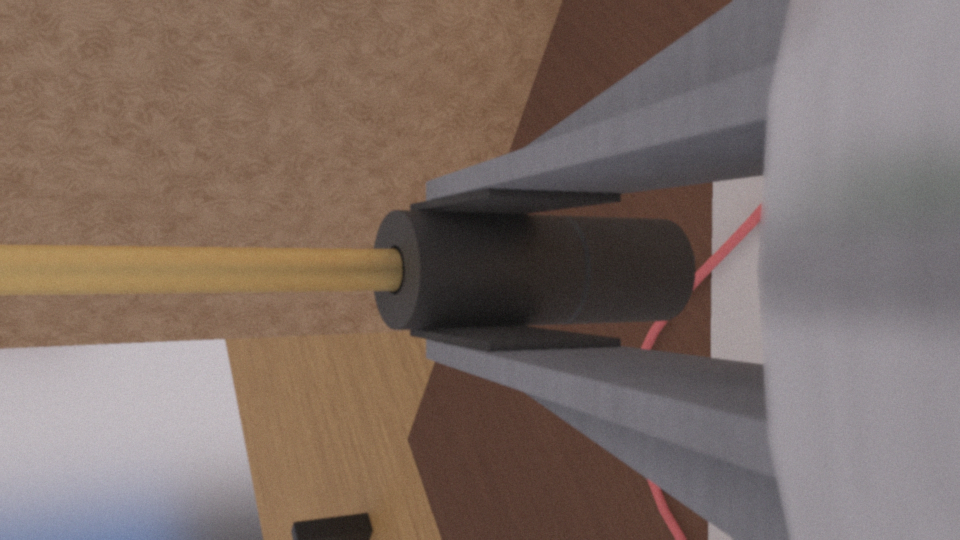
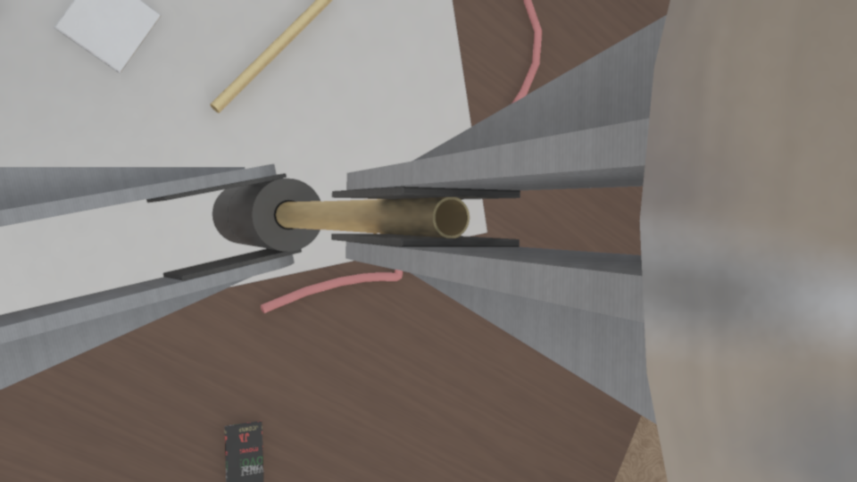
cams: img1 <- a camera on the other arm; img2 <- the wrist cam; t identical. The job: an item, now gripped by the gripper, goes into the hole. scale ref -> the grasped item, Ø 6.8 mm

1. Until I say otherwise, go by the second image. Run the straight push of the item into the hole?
Yes. It's lined up and straight, so push it straight in.
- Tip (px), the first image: (393, 269)
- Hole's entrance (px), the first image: (394, 270)
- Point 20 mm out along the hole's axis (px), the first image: (274, 270)
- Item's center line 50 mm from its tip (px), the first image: (58, 269)
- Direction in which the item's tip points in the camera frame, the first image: [0.88, 0.00, 0.48]
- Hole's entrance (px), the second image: (288, 214)
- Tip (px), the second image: (288, 214)
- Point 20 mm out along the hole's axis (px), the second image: (310, 215)
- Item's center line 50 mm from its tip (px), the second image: (353, 215)
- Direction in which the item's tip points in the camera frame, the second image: [-0.43, -0.03, 0.90]
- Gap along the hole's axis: 0.1 mm
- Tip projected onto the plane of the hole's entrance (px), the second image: (288, 214)
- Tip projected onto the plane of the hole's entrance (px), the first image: (394, 269)
